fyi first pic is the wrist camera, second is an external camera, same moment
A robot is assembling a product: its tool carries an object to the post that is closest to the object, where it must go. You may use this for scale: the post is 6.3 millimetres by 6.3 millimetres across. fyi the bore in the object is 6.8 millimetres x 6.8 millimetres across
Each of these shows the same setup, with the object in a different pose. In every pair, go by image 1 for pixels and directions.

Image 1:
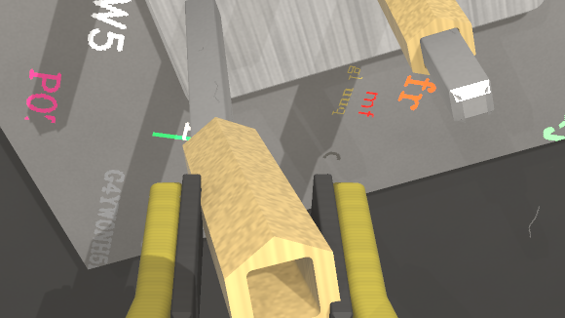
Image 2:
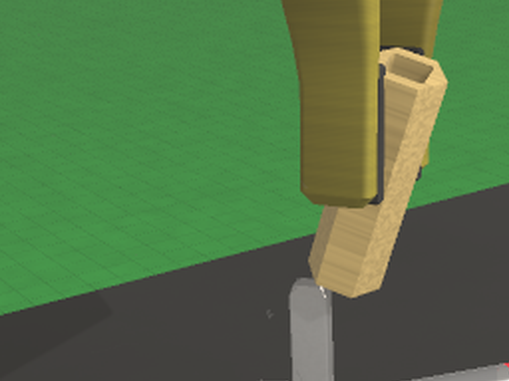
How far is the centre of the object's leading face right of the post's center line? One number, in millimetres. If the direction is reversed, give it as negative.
1
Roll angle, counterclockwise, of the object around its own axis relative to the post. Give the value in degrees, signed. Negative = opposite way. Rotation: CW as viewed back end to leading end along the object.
-9.4
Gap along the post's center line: 2 mm

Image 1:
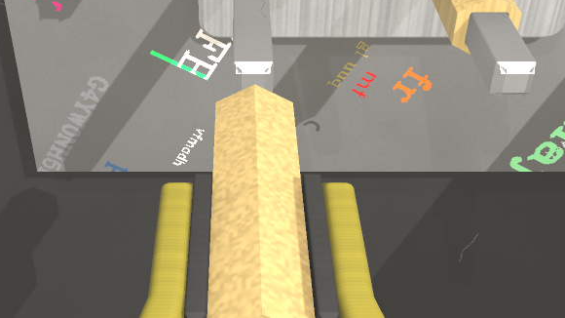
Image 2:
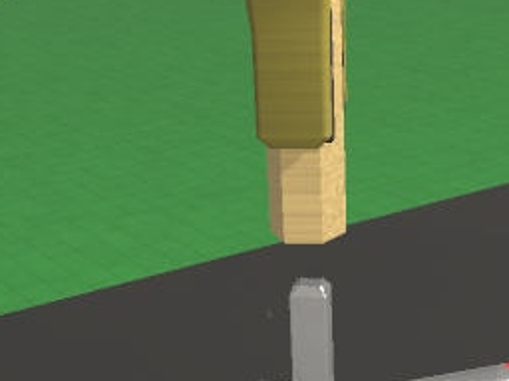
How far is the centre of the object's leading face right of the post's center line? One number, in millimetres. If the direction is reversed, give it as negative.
0
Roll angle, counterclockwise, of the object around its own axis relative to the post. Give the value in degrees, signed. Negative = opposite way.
0.0
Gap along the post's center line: 9 mm

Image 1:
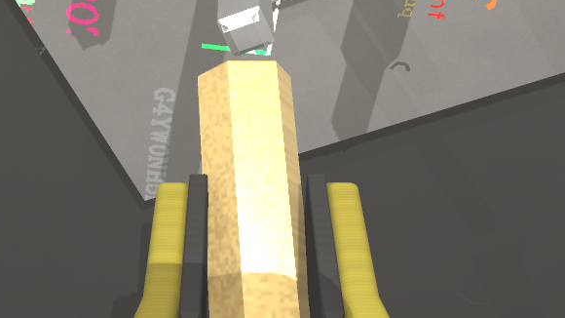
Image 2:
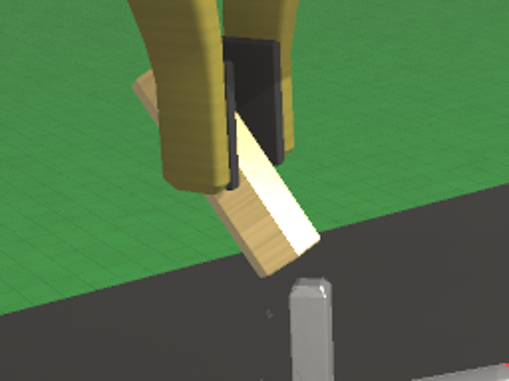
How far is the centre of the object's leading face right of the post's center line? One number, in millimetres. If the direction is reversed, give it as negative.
0
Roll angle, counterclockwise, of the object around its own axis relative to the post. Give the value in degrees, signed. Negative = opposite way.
-0.5
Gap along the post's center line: 3 mm

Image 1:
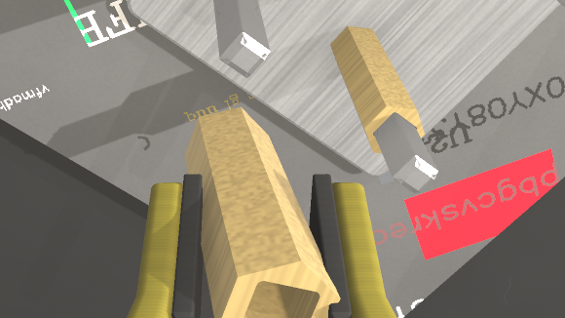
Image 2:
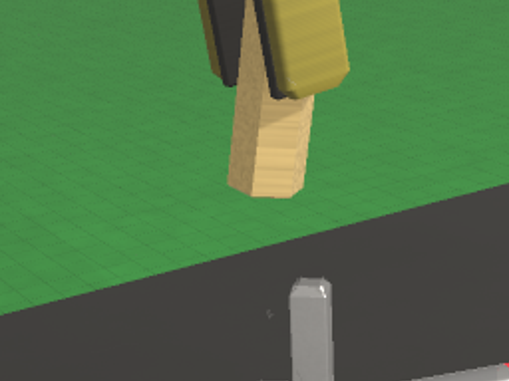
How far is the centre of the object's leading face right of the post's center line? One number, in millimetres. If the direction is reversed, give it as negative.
-5
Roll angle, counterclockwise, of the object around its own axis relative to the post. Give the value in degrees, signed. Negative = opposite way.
19.0
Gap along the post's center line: 17 mm

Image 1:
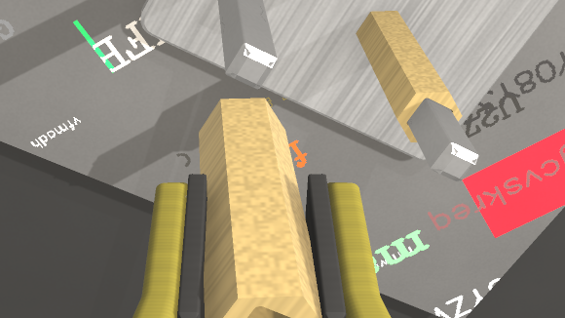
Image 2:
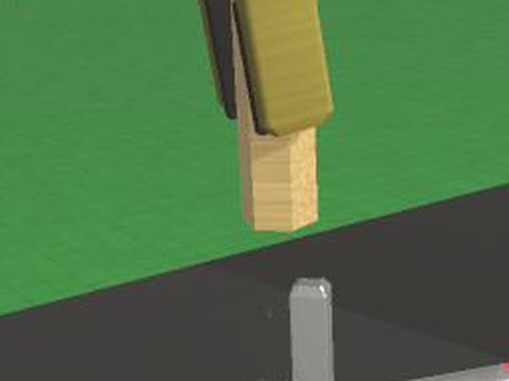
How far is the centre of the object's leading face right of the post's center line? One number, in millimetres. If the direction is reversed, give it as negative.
-3
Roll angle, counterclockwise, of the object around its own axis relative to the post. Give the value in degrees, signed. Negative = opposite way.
-1.4
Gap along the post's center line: 11 mm
